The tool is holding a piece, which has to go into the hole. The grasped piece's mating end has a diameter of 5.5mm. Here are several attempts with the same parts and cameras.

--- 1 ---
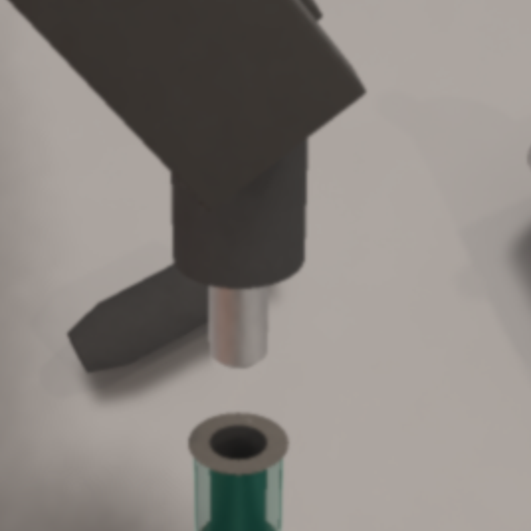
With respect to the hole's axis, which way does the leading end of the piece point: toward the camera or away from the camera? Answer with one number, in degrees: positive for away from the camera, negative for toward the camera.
0.0
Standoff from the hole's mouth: 10.0 mm

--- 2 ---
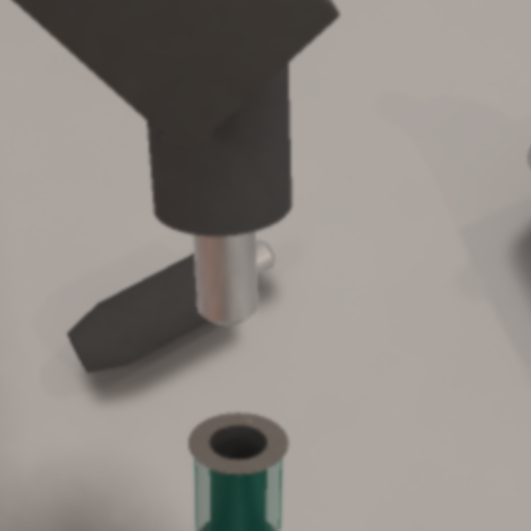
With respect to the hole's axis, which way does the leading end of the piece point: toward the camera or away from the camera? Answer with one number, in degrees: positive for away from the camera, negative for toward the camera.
-0.9
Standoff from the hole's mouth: 16.7 mm

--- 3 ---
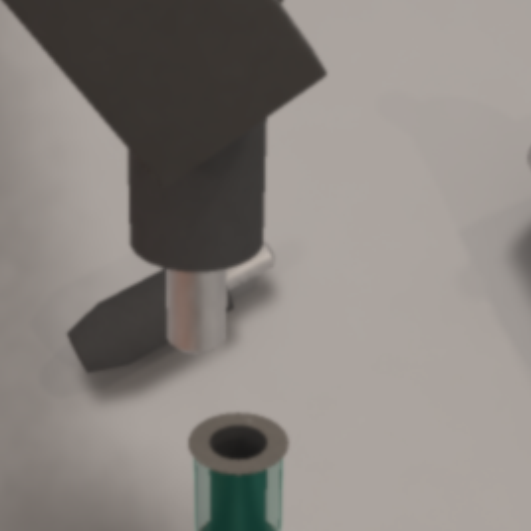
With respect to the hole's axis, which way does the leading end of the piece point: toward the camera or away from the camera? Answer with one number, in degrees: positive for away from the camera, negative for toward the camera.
-0.1
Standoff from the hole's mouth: 11.9 mm

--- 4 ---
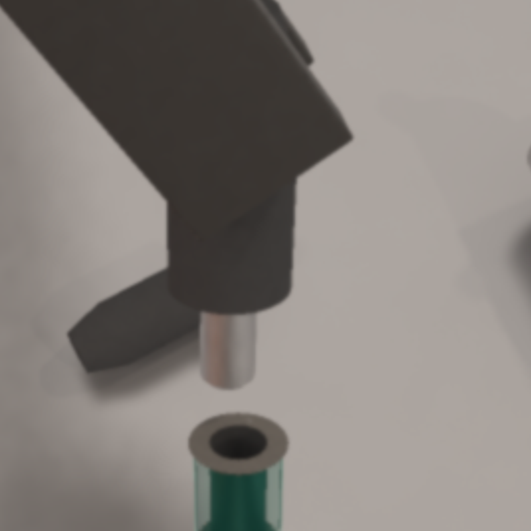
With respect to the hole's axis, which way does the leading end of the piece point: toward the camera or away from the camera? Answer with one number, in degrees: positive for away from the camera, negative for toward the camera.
-1.1
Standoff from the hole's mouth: 4.1 mm

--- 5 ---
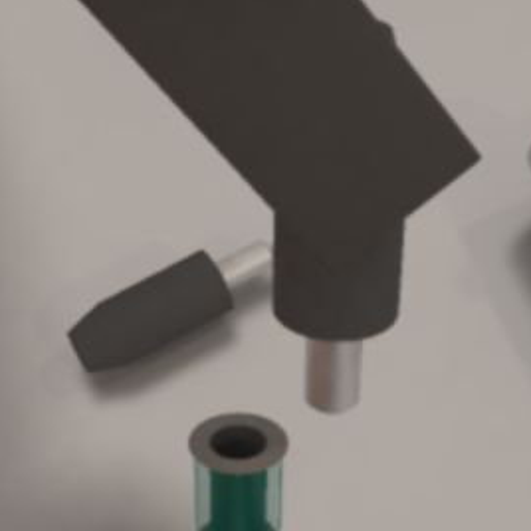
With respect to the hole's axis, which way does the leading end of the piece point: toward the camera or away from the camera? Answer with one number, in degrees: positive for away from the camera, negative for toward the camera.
0.0
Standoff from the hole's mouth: 3.1 mm

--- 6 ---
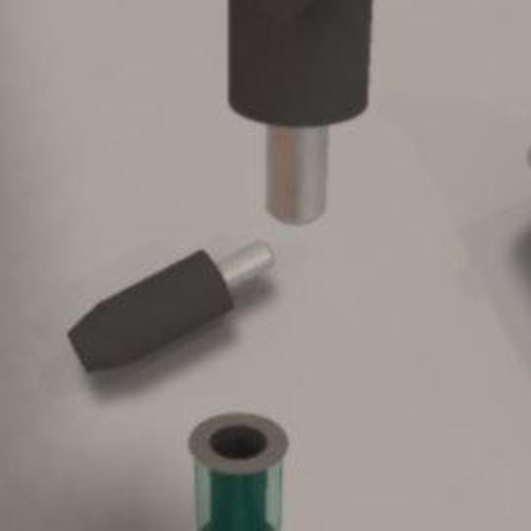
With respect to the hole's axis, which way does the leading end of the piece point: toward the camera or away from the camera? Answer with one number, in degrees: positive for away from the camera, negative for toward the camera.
-1.1
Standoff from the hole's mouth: 24.9 mm

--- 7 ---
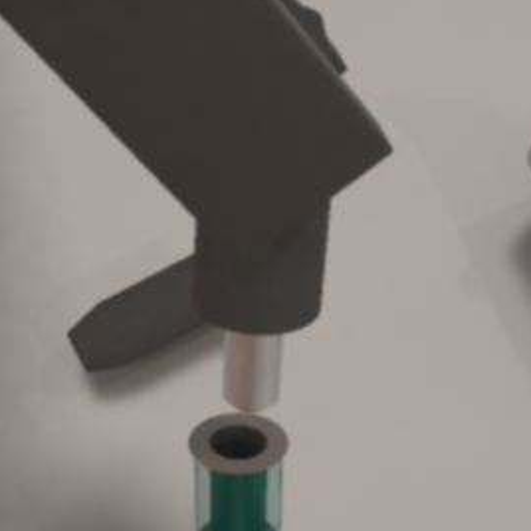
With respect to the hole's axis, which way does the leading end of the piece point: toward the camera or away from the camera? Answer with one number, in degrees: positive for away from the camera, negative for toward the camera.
-1.5
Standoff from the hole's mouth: 4.8 mm
